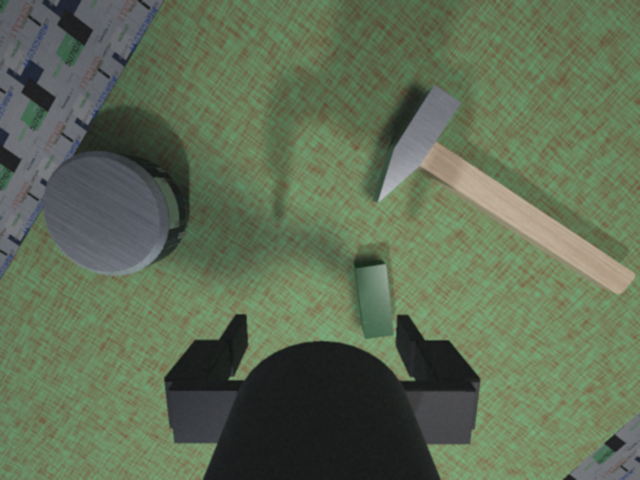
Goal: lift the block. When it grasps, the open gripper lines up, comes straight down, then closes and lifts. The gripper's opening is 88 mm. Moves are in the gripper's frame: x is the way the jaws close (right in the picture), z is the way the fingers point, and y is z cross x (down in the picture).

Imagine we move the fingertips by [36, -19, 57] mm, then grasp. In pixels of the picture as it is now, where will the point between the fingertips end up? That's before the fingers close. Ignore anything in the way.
[368, 271]

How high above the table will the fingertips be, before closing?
10 mm

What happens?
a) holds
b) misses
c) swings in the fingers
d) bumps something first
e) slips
a
